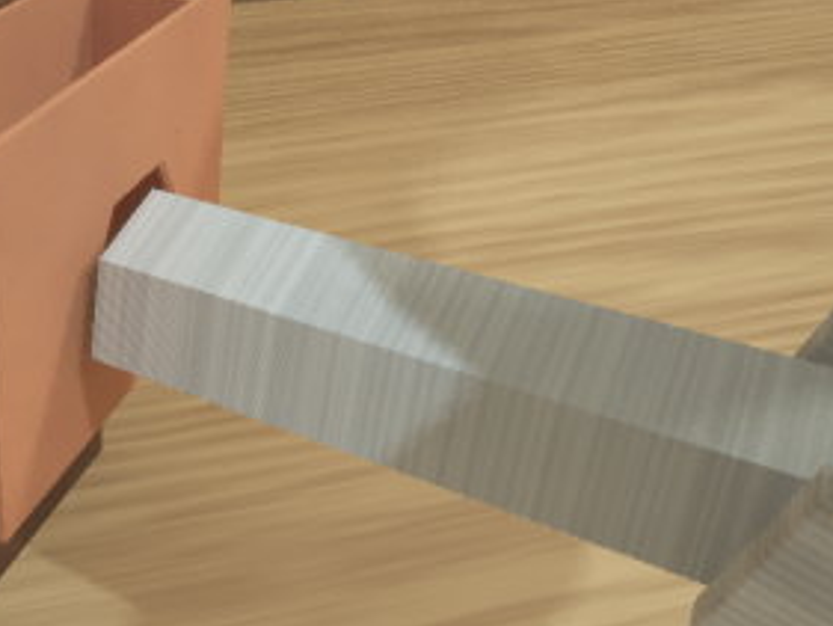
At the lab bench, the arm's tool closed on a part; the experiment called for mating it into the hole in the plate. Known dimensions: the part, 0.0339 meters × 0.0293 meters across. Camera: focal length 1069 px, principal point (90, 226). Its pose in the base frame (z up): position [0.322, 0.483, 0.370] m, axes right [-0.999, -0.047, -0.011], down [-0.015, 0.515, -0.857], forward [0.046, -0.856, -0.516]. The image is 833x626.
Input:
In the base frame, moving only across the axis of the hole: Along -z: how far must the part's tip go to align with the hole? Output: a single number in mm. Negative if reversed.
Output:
+1

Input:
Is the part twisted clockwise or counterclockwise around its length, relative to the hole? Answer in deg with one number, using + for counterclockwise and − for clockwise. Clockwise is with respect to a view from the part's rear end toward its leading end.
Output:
+17

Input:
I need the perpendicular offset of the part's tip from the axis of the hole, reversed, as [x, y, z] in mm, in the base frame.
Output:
[-3.1, -6.2, -0.5]

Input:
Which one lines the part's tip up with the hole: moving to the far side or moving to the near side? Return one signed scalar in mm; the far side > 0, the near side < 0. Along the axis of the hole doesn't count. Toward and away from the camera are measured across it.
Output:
+6

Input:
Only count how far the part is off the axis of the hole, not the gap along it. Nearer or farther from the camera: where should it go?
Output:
farther

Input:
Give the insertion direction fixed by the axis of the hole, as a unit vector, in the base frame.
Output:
[0.89, -0.45, 0.00]

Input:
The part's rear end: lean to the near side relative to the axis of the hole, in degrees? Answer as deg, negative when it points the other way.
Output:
+5

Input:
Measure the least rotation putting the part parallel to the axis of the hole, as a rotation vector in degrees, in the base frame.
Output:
[-1, -2, 5]
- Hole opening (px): (138, 260)
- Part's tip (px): (143, 284)
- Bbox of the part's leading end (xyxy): [92, 192, 189, 372]
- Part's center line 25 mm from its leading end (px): (278, 327)
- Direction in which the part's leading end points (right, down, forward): [-0.83, -0.24, 0.51]
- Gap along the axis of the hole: 4 mm
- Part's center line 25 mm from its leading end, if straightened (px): (283, 326)
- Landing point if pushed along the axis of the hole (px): (120, 277)
